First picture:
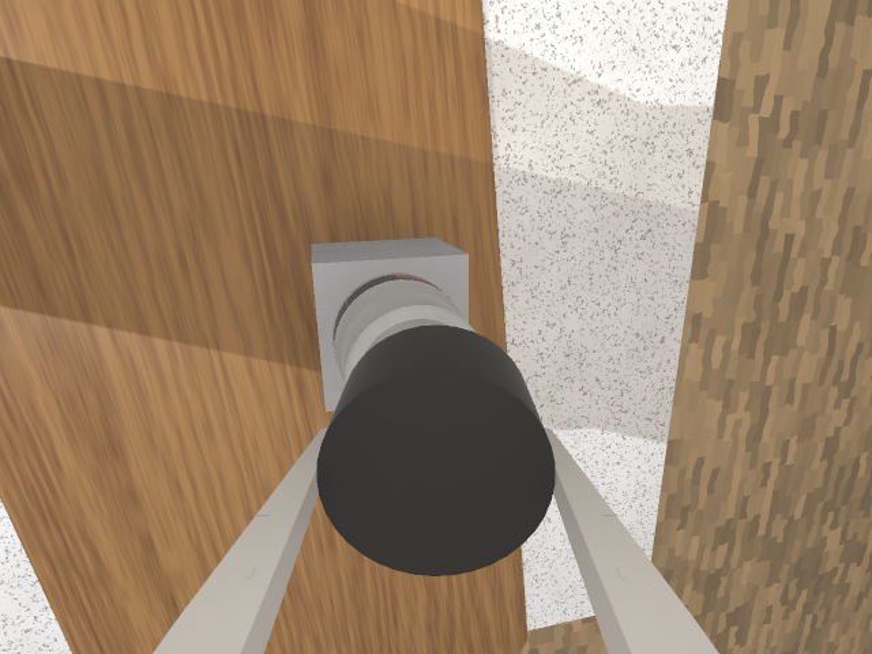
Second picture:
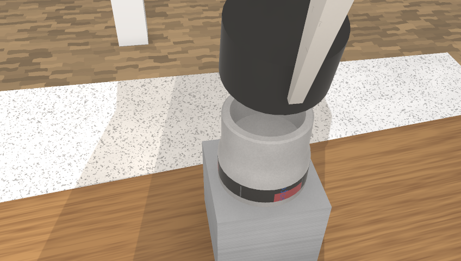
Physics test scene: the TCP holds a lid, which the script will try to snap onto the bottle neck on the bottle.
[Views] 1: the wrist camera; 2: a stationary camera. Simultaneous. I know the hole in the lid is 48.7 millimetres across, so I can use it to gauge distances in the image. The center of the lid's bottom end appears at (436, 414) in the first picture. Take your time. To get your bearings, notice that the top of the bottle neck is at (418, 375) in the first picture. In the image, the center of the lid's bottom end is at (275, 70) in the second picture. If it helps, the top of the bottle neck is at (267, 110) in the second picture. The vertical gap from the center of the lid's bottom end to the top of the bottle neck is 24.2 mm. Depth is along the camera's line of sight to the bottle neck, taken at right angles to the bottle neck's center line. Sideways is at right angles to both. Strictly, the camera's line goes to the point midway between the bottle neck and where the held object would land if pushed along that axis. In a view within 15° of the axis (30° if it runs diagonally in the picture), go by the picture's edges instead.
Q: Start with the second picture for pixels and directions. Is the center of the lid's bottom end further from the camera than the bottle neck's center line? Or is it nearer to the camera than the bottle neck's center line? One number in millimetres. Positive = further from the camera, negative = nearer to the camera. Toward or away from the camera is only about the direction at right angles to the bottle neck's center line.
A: 0

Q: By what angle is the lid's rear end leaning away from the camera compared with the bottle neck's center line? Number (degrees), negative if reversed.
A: -13

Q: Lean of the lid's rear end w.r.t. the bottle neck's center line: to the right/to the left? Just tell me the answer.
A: right

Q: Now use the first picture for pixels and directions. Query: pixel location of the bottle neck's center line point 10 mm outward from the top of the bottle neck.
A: (425, 388)

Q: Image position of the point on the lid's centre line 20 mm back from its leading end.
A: (436, 453)

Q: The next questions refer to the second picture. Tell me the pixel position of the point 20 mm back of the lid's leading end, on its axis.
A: (281, 38)

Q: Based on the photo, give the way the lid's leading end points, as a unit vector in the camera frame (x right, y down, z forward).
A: [-0.06, 0.57, 0.82]

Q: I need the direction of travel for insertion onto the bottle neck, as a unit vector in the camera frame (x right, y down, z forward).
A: [-0.01, 0.74, 0.67]

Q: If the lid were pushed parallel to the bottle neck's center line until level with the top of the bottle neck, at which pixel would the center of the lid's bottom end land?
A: (271, 110)

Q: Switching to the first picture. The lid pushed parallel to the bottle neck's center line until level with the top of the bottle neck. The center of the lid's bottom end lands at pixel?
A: (418, 380)

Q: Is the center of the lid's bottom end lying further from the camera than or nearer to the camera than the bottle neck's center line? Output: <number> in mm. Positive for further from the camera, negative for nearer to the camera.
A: 2
